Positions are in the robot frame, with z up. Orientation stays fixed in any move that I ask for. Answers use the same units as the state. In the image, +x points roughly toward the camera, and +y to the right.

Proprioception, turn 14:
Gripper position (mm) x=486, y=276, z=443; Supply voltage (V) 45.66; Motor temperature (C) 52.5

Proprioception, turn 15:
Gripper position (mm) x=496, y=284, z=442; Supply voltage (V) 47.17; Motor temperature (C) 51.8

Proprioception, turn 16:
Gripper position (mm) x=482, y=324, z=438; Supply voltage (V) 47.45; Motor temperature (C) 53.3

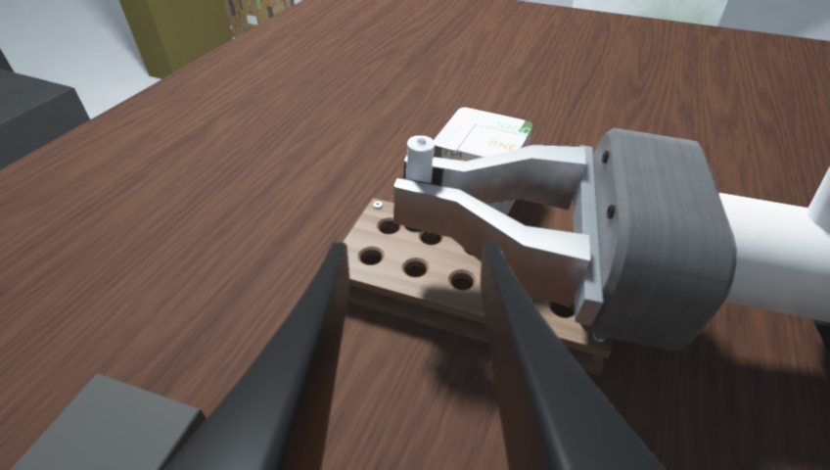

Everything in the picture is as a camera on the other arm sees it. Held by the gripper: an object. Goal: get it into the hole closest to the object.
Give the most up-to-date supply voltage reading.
47.45 V

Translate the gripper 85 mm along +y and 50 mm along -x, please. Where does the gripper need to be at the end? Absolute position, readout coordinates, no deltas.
x=432, y=409, z=438

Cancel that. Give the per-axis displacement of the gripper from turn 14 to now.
x=-4, y=48, z=-5
